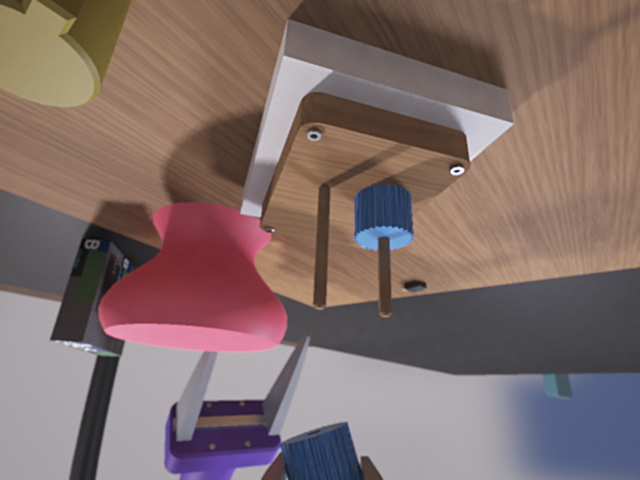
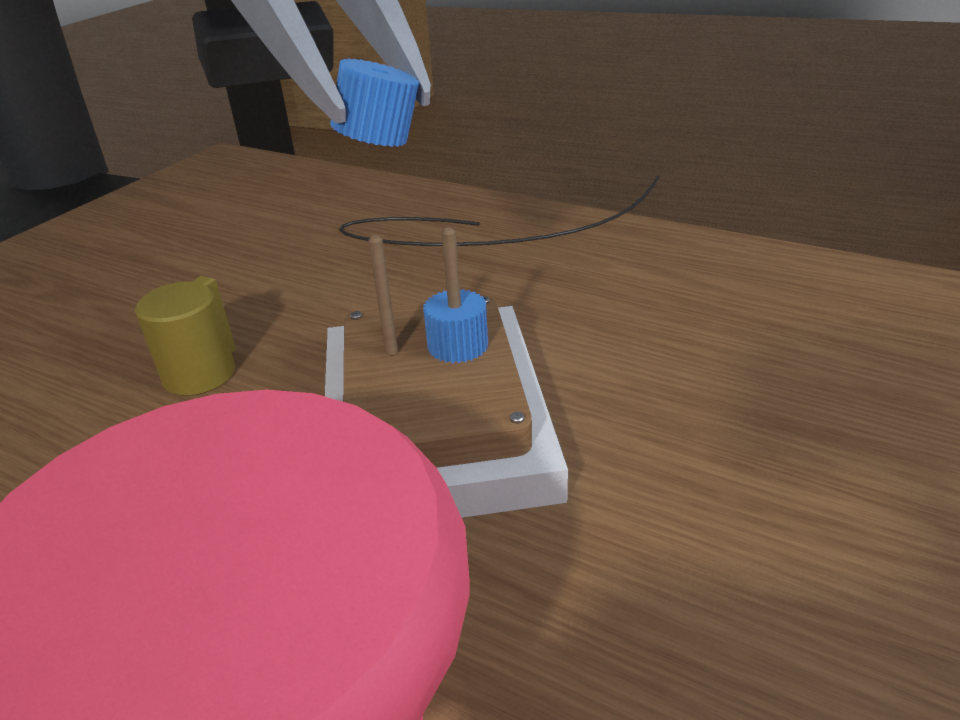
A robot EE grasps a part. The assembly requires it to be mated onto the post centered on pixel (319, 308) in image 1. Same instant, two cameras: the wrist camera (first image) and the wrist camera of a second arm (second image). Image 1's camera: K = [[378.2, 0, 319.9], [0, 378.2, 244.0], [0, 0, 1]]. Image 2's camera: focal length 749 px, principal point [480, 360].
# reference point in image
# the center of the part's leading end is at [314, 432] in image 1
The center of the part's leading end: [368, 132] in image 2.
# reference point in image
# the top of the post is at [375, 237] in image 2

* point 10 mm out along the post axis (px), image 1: [318, 335]
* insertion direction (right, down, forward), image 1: [0.04, -0.92, 0.39]
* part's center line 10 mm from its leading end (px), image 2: [374, 101]
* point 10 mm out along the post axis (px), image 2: [371, 212]
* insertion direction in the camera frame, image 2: [0.05, 0.81, 0.58]
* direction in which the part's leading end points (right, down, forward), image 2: [-0.25, 0.84, 0.48]
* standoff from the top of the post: 42.4 mm
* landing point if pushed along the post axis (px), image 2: [385, 249]
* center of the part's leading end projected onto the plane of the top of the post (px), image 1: [319, 314]
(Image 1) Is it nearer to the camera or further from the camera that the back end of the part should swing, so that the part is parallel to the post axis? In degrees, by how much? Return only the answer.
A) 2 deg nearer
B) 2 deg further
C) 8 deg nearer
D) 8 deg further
A
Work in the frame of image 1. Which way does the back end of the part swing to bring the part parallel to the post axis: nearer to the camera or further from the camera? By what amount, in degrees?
nearer, 2 deg
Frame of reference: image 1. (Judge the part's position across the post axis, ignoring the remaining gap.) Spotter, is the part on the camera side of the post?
No
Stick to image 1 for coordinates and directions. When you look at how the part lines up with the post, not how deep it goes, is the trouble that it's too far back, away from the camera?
Yes
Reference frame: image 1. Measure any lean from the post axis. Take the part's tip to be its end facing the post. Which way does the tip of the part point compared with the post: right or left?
Left
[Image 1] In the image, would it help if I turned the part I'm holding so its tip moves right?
Yes
